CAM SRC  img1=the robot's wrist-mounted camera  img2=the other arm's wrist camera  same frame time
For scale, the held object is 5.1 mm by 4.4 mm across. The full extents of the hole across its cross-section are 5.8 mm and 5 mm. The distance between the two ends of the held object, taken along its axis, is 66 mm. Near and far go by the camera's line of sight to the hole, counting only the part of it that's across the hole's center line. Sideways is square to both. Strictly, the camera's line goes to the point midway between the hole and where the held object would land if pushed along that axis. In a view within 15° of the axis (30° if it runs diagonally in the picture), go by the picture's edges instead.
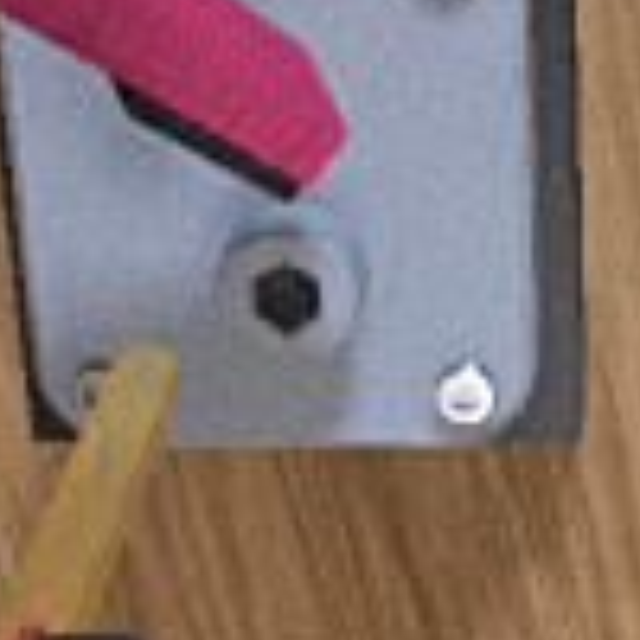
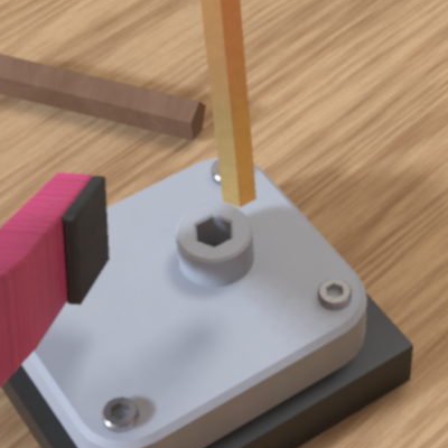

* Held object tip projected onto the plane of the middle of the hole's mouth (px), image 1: (184,302)
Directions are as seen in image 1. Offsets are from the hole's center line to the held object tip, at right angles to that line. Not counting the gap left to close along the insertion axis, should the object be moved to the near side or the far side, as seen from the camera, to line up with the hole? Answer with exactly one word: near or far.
near
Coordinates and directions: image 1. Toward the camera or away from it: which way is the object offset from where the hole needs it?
Away
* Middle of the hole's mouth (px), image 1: (285,299)
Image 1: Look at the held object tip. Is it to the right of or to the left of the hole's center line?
Left
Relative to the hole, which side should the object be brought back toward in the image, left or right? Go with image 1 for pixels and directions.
Right
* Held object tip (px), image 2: (239,194)
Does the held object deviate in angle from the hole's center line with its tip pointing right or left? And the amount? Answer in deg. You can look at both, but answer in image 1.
Left, 1°
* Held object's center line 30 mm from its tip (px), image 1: (73,553)
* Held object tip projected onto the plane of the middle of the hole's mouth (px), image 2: (244,264)
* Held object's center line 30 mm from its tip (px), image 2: (222,19)
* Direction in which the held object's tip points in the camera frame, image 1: [-0.07, -0.44, 0.90]
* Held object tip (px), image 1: (148,374)
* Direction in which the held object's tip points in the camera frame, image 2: [0.00, 0.64, 0.77]
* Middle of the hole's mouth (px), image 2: (213,230)
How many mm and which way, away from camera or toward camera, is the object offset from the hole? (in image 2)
6.7 mm toward the camera.
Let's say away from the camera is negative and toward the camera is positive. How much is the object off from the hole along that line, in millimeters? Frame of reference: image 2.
+6.7 mm
